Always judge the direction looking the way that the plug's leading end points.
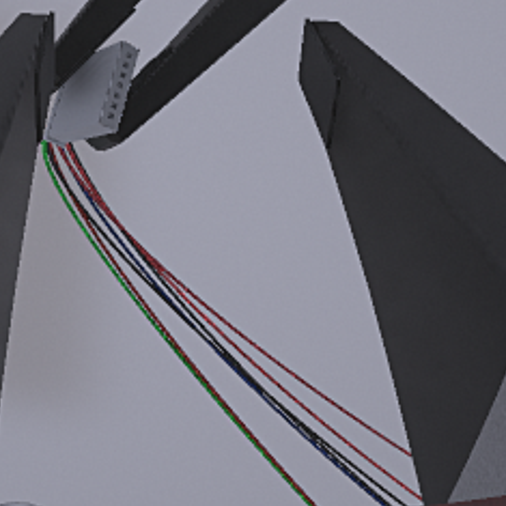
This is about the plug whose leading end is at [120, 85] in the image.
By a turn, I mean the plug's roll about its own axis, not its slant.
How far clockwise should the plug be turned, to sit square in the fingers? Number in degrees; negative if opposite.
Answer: -25.5
